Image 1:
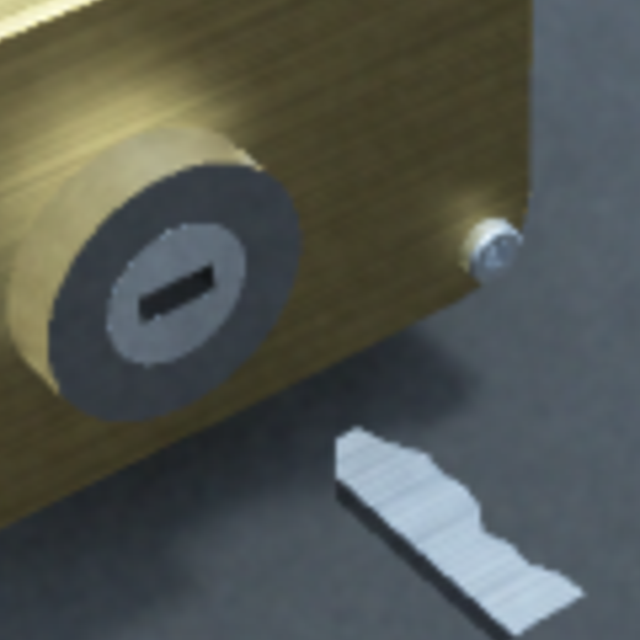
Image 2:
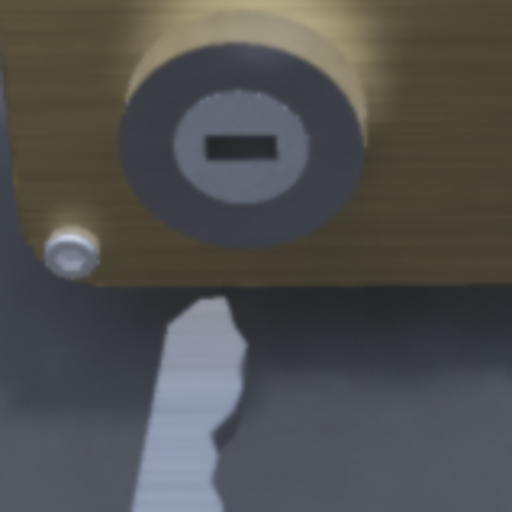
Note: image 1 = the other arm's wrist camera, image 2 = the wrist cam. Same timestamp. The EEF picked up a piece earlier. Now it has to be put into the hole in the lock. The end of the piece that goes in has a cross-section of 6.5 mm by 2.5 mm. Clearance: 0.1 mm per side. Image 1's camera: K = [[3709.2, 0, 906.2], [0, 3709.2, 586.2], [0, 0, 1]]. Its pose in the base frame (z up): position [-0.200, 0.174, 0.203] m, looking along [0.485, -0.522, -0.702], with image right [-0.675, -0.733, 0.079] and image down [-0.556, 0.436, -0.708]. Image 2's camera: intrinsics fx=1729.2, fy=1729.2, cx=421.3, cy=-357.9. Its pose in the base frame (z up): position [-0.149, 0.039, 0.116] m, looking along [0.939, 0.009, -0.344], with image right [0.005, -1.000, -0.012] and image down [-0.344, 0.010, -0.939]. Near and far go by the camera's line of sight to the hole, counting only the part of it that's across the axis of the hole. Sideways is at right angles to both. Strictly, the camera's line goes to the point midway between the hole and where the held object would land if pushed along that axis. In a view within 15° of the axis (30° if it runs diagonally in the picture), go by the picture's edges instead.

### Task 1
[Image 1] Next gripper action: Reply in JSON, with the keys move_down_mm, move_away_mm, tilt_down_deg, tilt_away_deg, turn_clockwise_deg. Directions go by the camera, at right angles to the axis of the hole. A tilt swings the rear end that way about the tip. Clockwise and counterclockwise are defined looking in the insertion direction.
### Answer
{"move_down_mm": 0.0, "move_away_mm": -0.1, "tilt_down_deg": 0, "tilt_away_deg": 0, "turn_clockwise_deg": 0}
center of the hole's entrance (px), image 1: (176, 293)
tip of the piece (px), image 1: (347, 446)
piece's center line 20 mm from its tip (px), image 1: (518, 598)
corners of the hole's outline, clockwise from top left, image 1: (137, 297), (213, 262), (214, 290), (140, 325)
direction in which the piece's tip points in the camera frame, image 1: [-0.68, -0.55, 0.48]
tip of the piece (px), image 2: (214, 311)
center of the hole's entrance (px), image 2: (241, 147)
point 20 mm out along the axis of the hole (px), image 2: (216, 297)
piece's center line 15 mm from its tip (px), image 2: (191, 454)
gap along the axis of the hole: 21.5 mm
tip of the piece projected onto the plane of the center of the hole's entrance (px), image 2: (241, 148)
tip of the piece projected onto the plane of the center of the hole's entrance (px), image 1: (177, 294)

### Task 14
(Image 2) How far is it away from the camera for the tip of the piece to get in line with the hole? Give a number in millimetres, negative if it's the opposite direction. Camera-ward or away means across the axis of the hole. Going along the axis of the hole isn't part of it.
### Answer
-0.1
